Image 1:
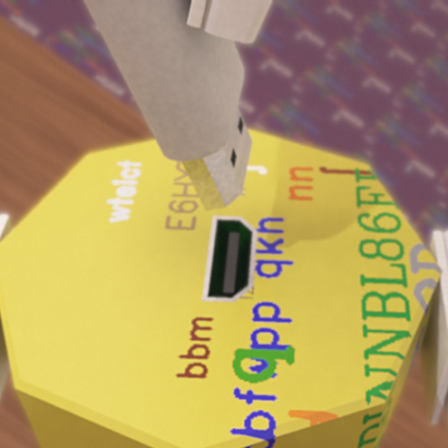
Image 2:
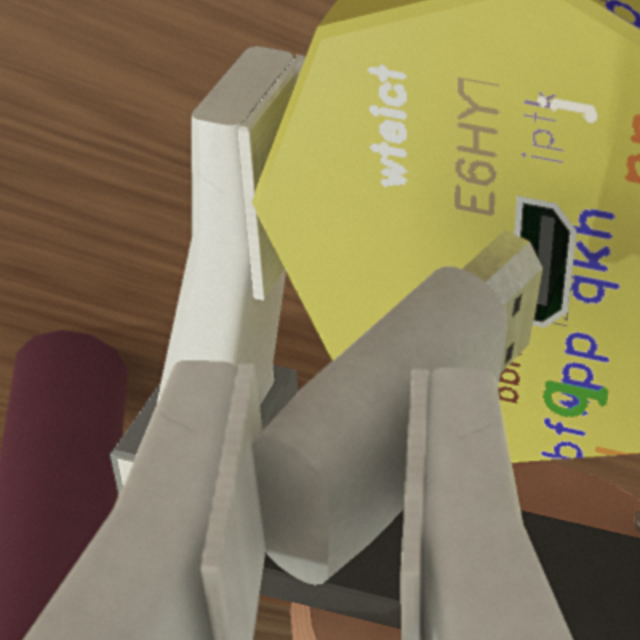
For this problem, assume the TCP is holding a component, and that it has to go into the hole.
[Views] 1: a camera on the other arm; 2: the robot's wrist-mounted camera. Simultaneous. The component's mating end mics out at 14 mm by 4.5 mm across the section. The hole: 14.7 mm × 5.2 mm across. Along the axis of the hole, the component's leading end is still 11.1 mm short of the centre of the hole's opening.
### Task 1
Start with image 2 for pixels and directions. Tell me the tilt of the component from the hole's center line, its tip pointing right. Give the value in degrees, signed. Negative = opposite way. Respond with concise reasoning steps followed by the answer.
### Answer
Tip at [517, 295]
30 mm back along its center line: [326, 479]
If it were straight, that would be at [425, 513]
The difference has a component of 105.9 px left
At about 11.97 px/mm, that's 105.9 / 11.97 = 8.8 mm
Its tail end leans asin(8.8 / 30) = 17° that way, so its tip points right
Final answer: 17
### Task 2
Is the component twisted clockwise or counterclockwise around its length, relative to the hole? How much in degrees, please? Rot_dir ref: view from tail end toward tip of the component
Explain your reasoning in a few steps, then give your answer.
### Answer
Across its tip, its midline runs from [498, 285] to [537, 306]
Matched to the hole, that would run from [498, 287] to [537, 304]
So it's rolled about 5° clockwise
Final answer: 5° clockwise
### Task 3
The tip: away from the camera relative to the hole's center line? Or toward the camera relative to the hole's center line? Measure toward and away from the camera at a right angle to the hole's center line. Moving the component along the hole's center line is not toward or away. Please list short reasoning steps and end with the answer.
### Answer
Image 2: tip at [517, 295], hole at [542, 266]
Image 1: tip at [231, 170], hole at [231, 257]
Let g be the gap along the axis, d the offset away from image 2's camera, and s the offset to the right in image 2
s ≈ -1.1 mm
In image 2 it looks 3.5 mm out along the axis: 0.62 g + 0.78 d = 3.5
In image 1 it looks 10.9 mm out along the axis: 0.7 g - 0.67 d - 0.25 s = 10.9
Solving: g = 11.1 mm, d = -4.3 mm
Final answer: toward
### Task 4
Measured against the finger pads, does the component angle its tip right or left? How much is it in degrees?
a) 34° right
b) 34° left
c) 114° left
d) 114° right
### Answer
a
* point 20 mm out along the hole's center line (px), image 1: [226, 134]
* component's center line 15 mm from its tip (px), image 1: [187, 69]
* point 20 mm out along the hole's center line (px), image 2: [491, 389]
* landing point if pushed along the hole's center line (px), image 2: [545, 230]
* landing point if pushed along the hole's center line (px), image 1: [233, 234]
